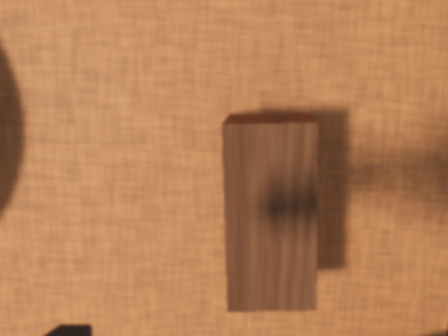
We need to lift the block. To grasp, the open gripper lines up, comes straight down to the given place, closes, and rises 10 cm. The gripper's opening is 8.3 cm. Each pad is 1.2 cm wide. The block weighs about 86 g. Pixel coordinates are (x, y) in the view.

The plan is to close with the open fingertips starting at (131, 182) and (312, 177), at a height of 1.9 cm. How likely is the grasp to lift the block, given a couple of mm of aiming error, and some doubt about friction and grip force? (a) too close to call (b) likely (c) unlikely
a
